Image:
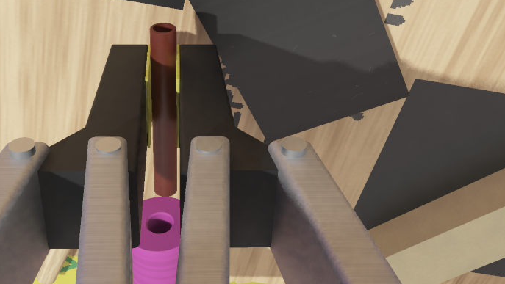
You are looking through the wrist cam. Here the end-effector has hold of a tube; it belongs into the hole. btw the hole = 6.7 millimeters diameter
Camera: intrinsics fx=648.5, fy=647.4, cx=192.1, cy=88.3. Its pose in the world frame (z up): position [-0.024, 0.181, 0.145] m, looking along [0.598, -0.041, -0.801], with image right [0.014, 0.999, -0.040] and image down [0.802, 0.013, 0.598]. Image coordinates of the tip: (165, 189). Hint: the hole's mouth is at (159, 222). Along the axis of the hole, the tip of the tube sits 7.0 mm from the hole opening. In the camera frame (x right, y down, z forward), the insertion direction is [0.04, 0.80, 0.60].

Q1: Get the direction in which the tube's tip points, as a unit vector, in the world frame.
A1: [0.99, -0.02, 0.11]

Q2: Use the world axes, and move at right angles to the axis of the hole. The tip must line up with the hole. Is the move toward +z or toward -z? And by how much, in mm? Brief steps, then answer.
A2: Move to the right ≈ -2.4 mm, along [-0.03, 0.99, -0.15]
Move further from the camera ≈ -5.1 mm, along [0.00, -0.15, -0.99]
z: -2.4 × -0.15 + -5.1 × -0.99 = 5.4 mm
So: +z, 5.4 mm

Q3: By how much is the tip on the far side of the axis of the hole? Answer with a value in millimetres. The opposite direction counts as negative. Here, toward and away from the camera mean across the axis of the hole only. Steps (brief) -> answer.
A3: Tip at (165, 189), hole at (159, 222)
Gap along the axis ≈ 7.0 mm
Pushed straight in, it lands at (167, 207)
Its miss has a component of 14.2 px further from the camera
Scale that way ≈ 2.8 px/mm
Offset = 14.2 / 2.8 = 5.1 mm
So: 5.1

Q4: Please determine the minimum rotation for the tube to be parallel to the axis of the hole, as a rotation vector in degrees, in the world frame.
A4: [0, 6, 3]

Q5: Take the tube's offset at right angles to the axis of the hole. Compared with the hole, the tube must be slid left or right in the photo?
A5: Left

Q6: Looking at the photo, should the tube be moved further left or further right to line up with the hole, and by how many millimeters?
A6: Further left, 2.4 mm

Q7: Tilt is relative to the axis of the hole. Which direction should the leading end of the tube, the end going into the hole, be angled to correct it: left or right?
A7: right

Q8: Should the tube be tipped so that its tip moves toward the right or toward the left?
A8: Its tip should move toward the right.

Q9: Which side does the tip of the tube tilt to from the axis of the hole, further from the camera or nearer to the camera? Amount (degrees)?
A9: Nearer, 6 degrees
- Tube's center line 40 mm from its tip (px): (163, 54)
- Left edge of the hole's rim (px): (147, 224)
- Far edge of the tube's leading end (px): (164, 182)
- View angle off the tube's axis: 51 degrees
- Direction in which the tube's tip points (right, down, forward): [-0.01, 0.86, 0.51]
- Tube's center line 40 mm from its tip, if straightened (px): (153, 64)
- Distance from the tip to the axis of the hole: 5.6 mm
